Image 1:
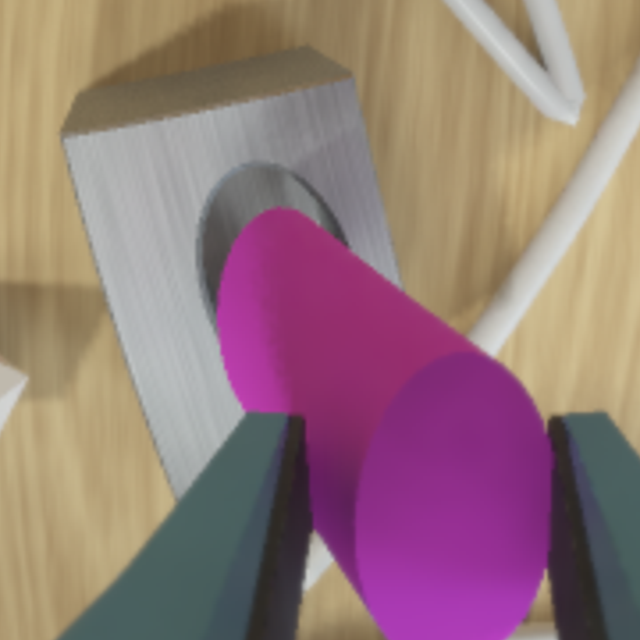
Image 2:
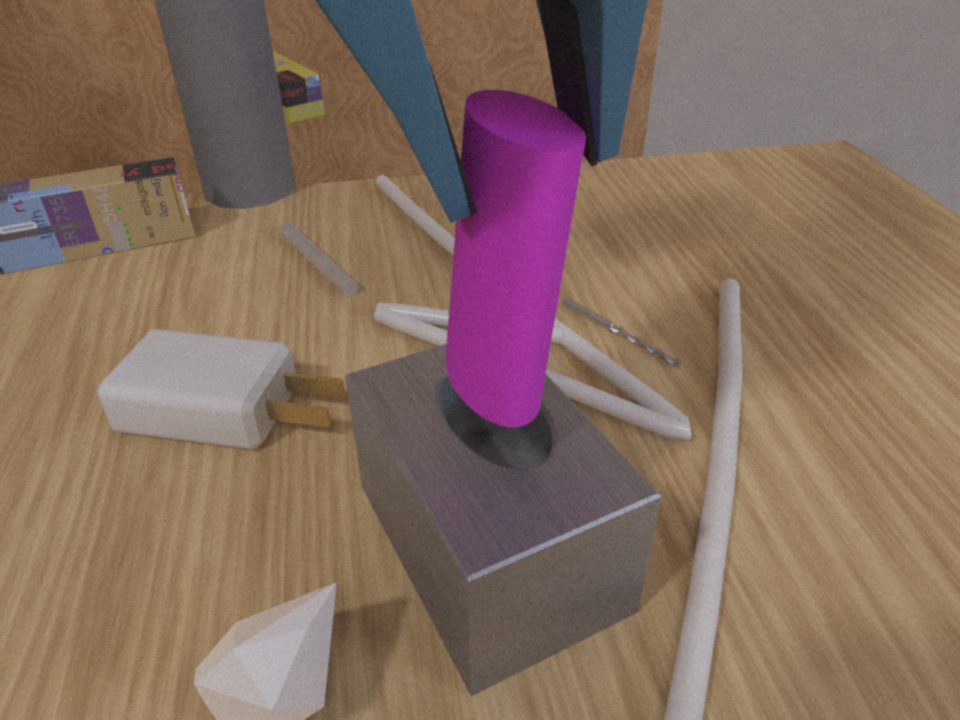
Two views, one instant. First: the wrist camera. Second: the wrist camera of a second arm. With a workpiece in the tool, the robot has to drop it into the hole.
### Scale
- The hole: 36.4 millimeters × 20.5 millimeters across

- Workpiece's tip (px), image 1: (286, 326)
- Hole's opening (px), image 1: (280, 285)
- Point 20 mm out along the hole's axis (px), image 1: (303, 338)
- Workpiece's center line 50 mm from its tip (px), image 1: (441, 505)
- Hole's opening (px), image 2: (493, 411)
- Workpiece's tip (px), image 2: (491, 375)
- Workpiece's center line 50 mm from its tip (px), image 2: (520, 139)
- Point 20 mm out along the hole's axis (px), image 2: (493, 337)
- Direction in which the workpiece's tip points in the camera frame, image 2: [-0.09, 0.83, 0.55]
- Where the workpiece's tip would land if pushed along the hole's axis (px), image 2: (491, 417)
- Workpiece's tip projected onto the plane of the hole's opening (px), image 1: (273, 296)
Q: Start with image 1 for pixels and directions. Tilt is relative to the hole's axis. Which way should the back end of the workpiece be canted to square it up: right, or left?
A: It should be canted left.
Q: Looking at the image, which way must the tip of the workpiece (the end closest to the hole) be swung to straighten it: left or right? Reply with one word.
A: right
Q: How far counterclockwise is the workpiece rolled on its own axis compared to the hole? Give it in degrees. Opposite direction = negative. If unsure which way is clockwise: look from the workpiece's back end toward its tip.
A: -11
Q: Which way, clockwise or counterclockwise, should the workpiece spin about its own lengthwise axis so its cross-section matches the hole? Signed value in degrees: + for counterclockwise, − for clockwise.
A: 11
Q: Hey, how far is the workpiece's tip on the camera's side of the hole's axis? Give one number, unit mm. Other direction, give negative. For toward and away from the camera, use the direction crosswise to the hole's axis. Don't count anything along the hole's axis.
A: -1
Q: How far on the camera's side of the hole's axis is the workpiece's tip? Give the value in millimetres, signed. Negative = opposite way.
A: -1
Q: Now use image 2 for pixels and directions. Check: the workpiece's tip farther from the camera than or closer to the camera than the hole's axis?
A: Closer
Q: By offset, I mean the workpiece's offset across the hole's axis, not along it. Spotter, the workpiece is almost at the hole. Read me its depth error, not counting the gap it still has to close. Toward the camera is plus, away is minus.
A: +2 mm
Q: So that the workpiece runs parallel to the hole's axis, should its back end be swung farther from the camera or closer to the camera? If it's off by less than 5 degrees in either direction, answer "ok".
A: ok
